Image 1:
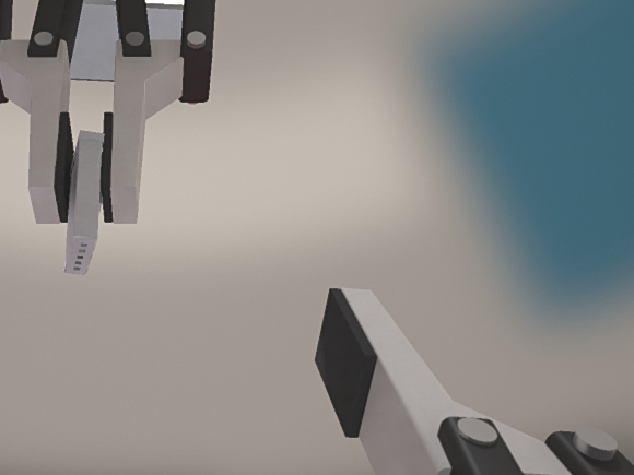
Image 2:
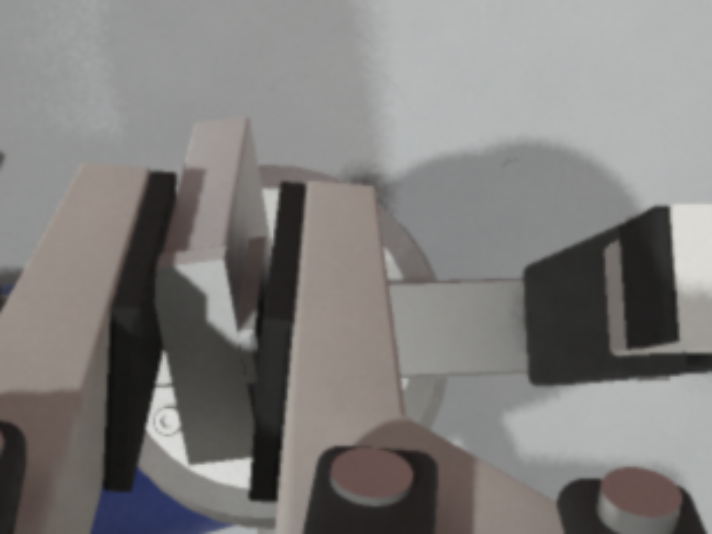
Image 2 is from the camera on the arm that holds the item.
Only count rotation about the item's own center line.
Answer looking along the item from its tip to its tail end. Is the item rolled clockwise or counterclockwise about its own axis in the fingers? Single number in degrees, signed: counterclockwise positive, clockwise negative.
-13
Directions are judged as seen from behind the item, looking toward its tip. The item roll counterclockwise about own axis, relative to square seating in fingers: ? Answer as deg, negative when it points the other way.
13
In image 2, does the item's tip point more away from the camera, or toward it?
Away
